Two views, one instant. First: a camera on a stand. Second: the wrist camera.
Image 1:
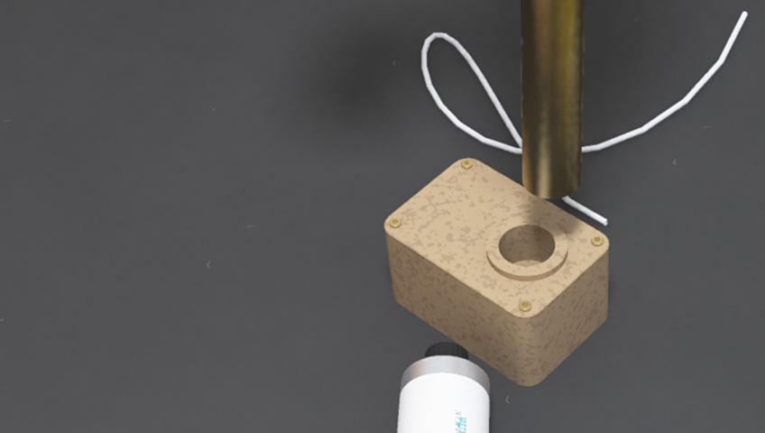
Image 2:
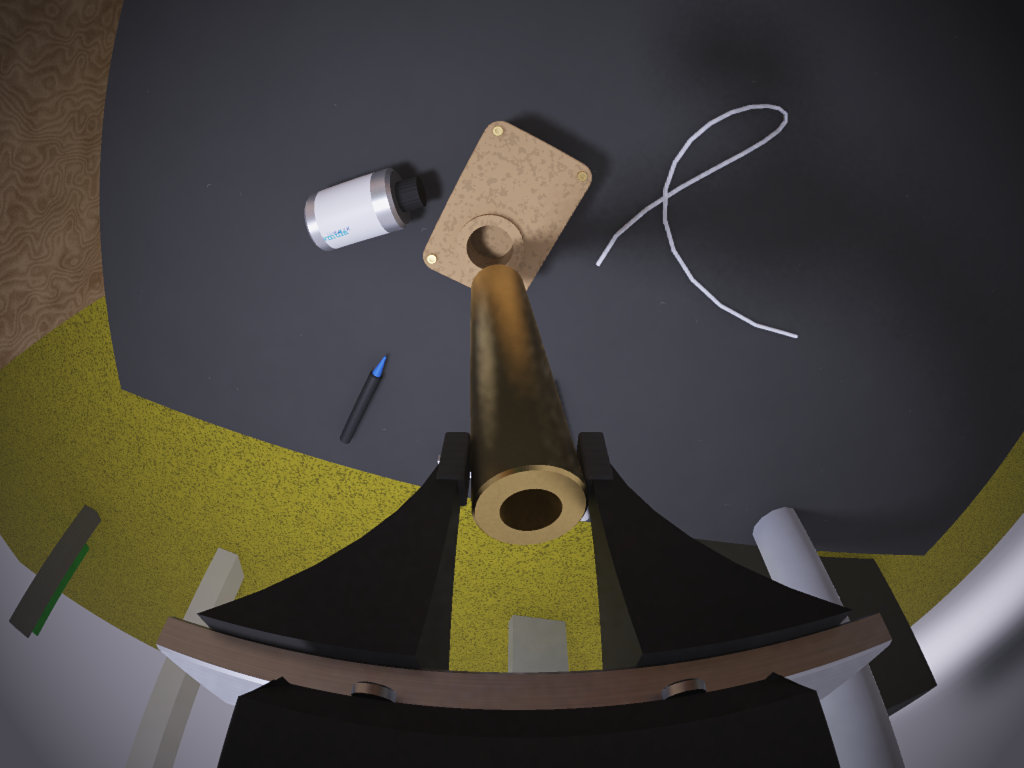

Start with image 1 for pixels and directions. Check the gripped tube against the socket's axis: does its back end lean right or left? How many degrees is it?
Right, 1°
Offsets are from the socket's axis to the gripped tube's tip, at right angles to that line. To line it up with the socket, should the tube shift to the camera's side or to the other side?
the camera's side
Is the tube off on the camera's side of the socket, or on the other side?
the other side
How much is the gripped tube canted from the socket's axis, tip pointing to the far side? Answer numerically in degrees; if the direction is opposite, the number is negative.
-5
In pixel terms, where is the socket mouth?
(526, 245)
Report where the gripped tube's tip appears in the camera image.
(551, 179)
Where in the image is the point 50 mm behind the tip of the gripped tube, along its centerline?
(552, 73)
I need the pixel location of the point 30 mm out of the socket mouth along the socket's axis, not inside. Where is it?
(524, 192)
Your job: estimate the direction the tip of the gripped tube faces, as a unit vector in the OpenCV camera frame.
[0.07, 0.75, 0.66]
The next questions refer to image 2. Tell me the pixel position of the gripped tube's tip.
(497, 290)
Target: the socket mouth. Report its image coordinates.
(489, 248)
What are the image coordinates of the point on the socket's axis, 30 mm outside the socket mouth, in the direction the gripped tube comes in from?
(485, 266)
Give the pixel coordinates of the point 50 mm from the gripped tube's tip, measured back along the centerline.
(505, 343)
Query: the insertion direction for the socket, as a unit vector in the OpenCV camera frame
[0.00, -0.53, 0.85]
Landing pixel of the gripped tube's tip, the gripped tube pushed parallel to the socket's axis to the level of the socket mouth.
(500, 266)
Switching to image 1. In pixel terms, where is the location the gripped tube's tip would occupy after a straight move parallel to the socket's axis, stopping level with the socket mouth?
(552, 239)
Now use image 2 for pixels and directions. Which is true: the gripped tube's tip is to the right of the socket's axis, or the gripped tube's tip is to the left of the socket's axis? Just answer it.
Right
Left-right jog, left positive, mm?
6.7 mm
